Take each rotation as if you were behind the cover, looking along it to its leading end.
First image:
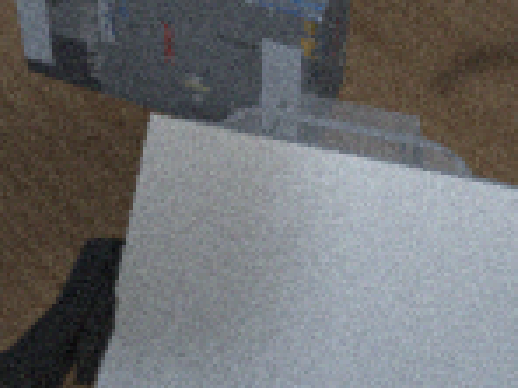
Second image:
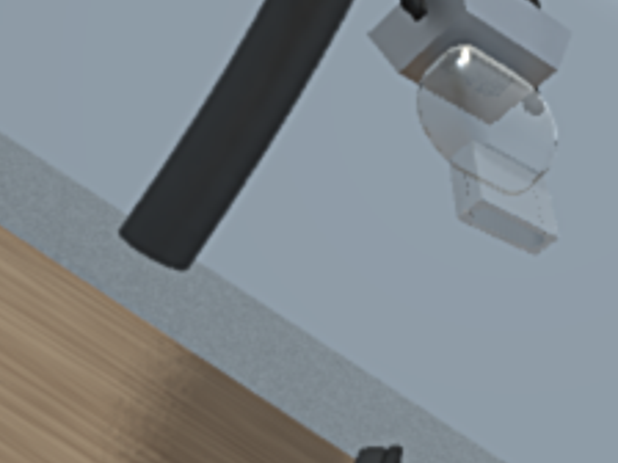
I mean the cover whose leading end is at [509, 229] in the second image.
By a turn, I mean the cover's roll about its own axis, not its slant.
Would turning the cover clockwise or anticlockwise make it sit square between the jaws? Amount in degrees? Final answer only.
Anticlockwise, 7.3 degrees
